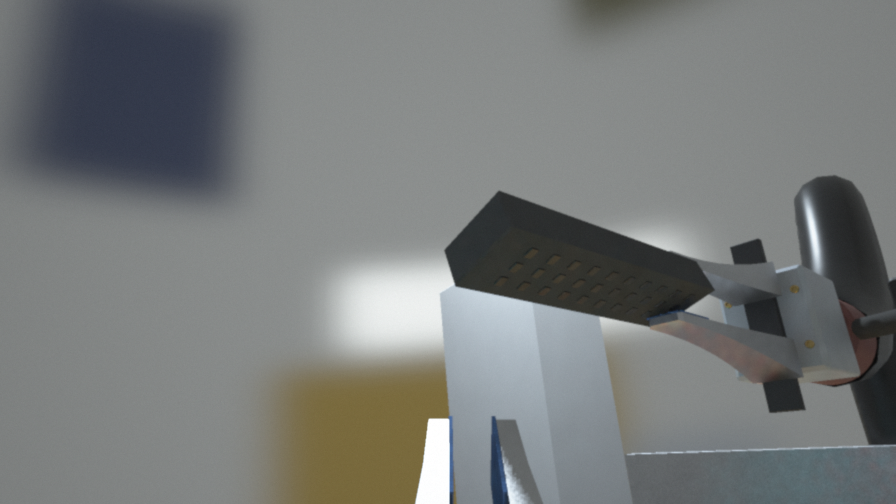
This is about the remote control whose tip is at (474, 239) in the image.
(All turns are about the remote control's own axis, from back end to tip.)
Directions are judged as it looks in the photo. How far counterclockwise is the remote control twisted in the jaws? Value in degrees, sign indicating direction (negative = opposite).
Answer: 19.9
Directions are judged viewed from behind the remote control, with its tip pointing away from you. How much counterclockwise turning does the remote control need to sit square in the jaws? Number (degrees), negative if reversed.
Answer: 19.9
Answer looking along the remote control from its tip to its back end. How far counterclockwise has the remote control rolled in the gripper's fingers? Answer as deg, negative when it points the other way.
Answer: 19.9
